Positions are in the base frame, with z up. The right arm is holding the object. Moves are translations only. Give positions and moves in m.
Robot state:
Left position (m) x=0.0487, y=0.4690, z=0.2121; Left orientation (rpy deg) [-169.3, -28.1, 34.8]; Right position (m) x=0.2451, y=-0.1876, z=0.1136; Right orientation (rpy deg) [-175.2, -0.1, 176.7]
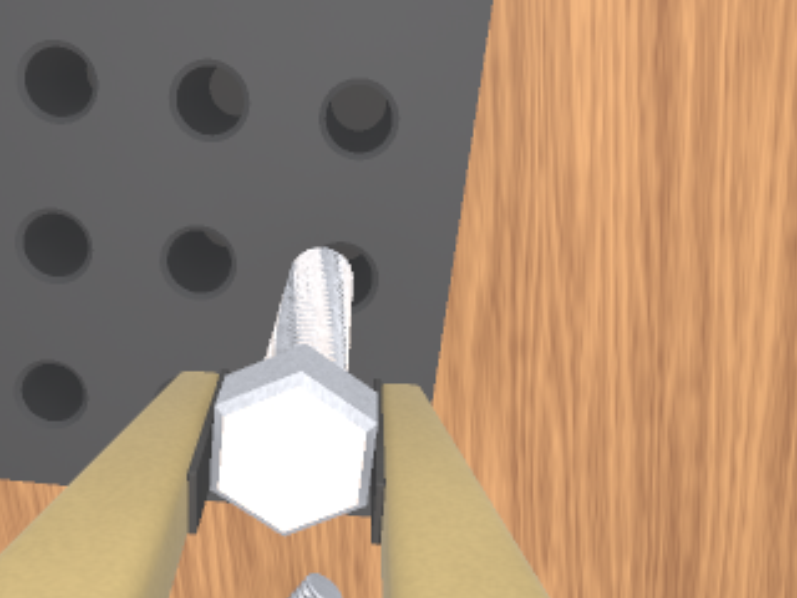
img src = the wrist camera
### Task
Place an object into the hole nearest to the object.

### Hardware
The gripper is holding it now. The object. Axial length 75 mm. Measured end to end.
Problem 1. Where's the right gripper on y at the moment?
-0.1876
